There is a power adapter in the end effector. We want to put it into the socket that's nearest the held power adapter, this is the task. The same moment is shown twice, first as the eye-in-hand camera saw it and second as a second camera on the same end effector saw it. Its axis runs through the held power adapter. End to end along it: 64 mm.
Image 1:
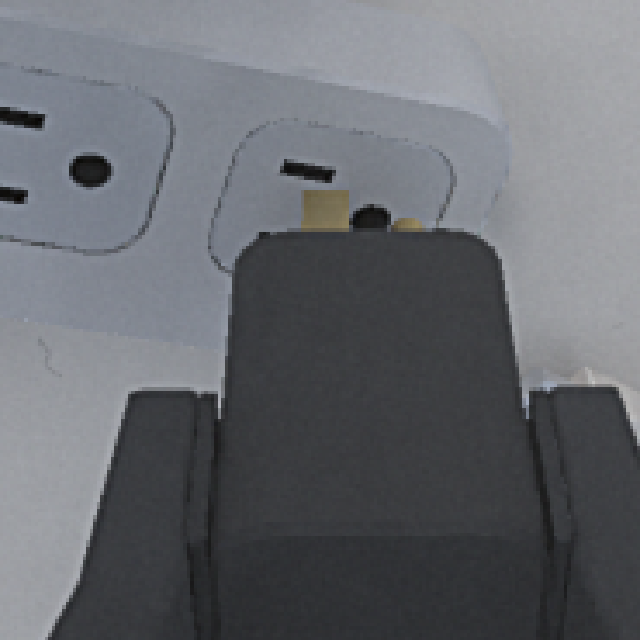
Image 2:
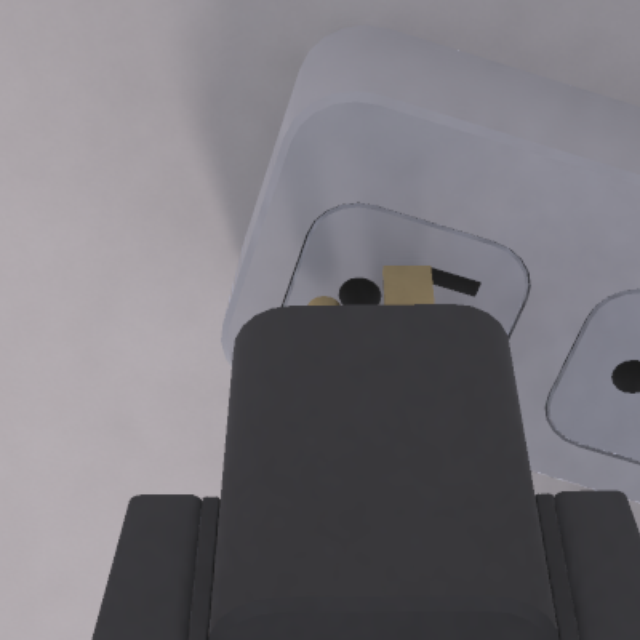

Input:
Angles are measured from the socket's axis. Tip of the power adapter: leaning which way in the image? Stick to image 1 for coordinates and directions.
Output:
Right

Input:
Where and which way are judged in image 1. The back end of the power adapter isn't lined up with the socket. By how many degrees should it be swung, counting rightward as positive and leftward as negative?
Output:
+5°

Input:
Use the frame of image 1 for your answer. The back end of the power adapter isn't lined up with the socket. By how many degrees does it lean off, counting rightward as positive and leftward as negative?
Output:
-5°

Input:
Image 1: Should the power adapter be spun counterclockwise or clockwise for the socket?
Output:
Clockwise

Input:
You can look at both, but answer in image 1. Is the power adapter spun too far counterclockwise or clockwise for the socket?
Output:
Counterclockwise

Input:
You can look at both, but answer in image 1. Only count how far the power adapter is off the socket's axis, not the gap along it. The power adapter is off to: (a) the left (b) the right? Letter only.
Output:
b

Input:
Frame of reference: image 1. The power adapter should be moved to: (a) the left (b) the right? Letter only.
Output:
a

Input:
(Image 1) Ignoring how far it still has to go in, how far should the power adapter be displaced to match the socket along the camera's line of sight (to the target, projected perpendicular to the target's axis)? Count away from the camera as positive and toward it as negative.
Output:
-2 mm

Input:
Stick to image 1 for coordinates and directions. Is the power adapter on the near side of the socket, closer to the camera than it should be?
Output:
No

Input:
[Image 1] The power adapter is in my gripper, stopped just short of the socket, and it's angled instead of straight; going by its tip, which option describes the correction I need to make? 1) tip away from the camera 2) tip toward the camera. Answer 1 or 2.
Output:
2

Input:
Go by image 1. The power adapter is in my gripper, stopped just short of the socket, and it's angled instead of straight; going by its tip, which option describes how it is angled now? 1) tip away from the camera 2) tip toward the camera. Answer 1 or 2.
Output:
1

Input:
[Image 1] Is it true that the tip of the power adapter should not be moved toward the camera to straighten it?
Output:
No
